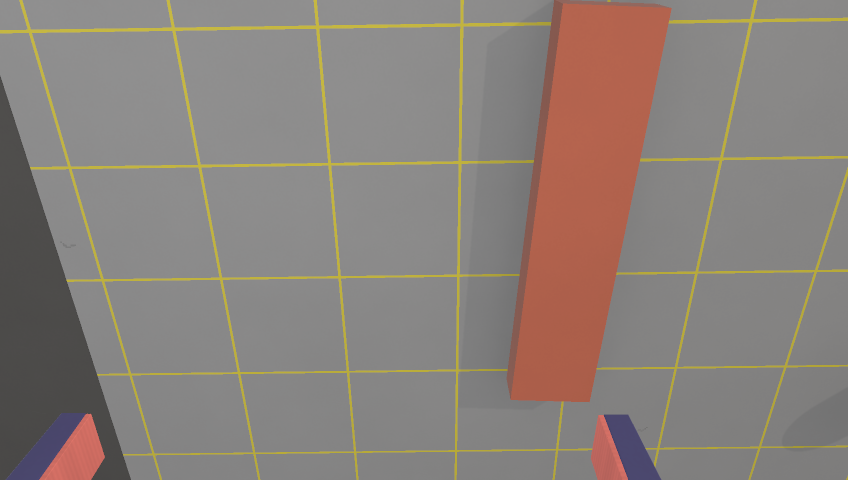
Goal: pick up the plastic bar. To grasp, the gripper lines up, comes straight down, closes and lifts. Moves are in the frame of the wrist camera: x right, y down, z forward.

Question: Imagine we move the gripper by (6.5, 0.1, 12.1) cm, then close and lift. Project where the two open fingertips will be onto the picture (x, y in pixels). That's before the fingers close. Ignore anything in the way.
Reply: (423, 339) and (670, 339)

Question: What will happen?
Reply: It's held firmly, and lifts cleanly.
